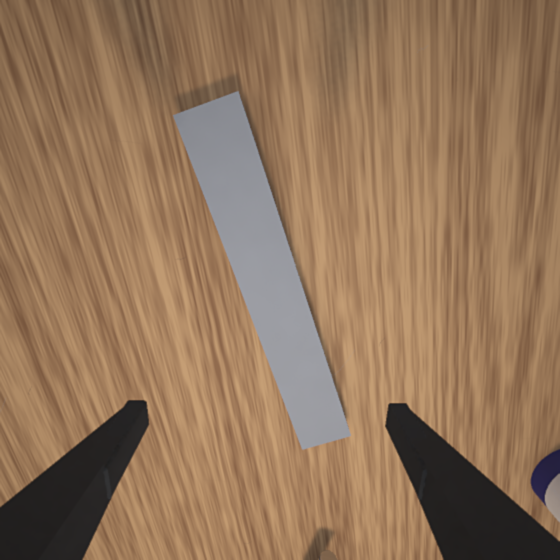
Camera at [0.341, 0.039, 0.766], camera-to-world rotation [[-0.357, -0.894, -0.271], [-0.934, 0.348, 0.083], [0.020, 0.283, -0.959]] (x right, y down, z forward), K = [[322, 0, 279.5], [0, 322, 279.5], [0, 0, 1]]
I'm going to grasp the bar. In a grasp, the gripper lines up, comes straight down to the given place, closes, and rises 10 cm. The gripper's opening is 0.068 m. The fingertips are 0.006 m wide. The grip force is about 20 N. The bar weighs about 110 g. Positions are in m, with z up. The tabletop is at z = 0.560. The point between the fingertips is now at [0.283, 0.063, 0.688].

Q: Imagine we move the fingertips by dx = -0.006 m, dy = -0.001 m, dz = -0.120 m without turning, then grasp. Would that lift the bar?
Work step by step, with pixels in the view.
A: Open fingertips: [223, 293] and [327, 295]
Their height above the table: 0.008 m
Way in: clear.
The fingers overlap it by 0.006 m from their tips.
Width at the pads: 0.041 m
Once gripped, the pads press on it about 20° from head-on.
Weight: about 110 g
Center of mass: [275, 296], 0.003 m horizontally from the middle of where it's gripped
The pads can hold that.
Answer: Yes.
